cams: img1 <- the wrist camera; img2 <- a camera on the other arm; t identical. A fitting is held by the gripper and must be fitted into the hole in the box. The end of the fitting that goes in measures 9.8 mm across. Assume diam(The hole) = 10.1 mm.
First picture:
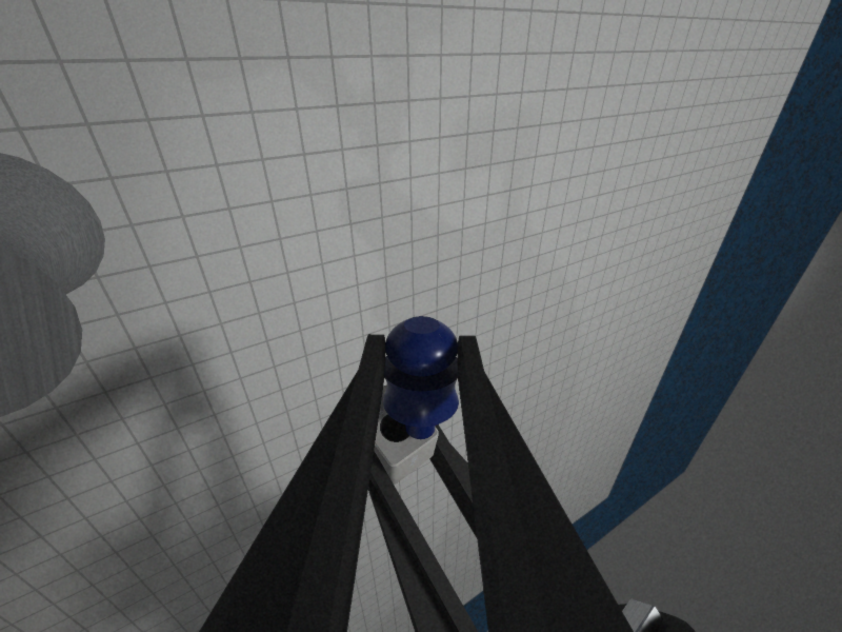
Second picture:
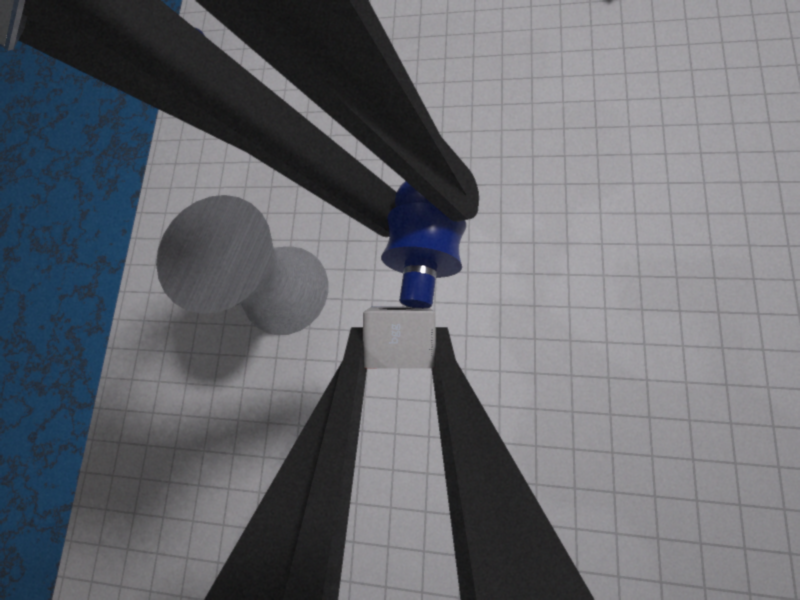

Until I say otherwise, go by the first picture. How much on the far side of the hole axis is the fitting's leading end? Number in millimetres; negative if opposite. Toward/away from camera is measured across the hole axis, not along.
-1
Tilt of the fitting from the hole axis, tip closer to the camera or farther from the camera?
closer
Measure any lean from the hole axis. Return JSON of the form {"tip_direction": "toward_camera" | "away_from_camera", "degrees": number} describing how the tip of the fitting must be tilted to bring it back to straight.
{"tip_direction": "away_from_camera", "degrees": 18}
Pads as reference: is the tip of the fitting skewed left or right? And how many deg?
0°
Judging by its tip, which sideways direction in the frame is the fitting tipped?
Right
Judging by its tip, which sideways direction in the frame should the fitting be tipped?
Left
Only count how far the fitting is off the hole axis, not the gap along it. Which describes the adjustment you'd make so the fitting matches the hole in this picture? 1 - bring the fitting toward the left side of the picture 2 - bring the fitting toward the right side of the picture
1
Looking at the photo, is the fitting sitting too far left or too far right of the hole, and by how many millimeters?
Too far right, 8 mm
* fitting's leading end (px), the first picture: [420, 429]
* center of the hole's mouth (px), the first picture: [396, 426]
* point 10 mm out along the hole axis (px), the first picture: [397, 411]
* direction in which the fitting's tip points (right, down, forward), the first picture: [-0.01, 0.89, 0.46]
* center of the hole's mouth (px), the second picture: [396, 308]
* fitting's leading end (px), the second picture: [415, 304]
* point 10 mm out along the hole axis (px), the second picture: [396, 276]
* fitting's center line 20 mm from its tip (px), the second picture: [424, 241]
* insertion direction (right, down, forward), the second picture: [0.00, 1.00, 0.03]
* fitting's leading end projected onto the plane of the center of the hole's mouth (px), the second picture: [415, 310]
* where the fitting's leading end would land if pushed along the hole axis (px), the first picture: [420, 431]
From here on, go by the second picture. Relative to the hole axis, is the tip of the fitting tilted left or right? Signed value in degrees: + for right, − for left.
-8
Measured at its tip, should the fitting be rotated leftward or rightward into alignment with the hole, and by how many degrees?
Rightward, 8°
